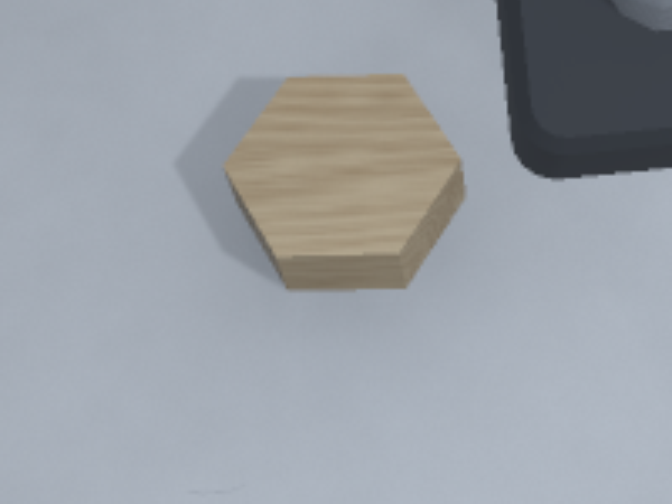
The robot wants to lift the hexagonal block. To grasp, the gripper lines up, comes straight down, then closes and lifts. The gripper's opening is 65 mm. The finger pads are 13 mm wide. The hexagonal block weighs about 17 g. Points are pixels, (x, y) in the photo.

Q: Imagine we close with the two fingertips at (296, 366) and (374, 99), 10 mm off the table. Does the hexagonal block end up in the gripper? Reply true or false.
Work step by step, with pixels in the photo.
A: Way in: a finger hits the hexagonal block at (342, 79).
Answer: false
